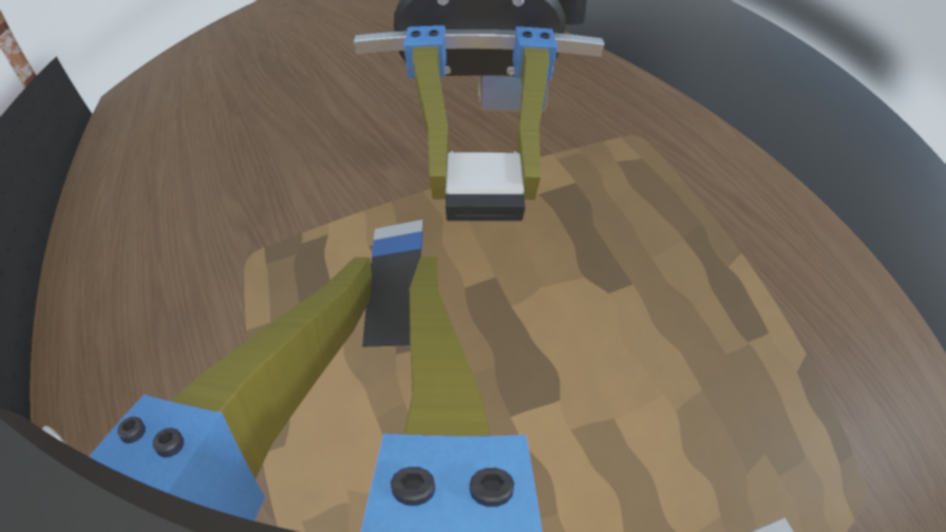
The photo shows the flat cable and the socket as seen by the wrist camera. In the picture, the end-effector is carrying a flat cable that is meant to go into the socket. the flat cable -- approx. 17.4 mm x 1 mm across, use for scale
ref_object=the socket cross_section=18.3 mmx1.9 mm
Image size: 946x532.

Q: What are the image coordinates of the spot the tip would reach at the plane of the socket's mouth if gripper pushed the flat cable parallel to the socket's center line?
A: (399, 217)
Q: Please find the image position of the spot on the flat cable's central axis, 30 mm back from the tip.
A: (390, 316)
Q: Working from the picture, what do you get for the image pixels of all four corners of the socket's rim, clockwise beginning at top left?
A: (455, 212), (514, 212), (513, 215), (456, 215)
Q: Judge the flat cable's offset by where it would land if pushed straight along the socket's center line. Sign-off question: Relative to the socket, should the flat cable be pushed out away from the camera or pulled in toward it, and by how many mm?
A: In toward the camera, 4.2 mm
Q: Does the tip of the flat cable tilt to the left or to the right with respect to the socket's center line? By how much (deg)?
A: 0 degrees
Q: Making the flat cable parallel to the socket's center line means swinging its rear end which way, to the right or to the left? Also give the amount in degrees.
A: 0 degrees
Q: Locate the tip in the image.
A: (398, 225)
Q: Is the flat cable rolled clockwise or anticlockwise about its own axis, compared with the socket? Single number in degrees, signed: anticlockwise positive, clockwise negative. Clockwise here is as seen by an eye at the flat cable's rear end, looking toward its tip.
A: 19
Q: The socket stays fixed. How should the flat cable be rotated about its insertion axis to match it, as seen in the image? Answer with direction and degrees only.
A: clockwise 19 degrees
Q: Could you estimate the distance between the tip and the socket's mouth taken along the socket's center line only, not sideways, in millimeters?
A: 2.8 mm
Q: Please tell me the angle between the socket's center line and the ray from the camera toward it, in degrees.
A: 57 degrees
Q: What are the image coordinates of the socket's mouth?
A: (485, 214)
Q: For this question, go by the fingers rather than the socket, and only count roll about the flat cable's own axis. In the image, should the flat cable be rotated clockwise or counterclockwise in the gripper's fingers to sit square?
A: clockwise
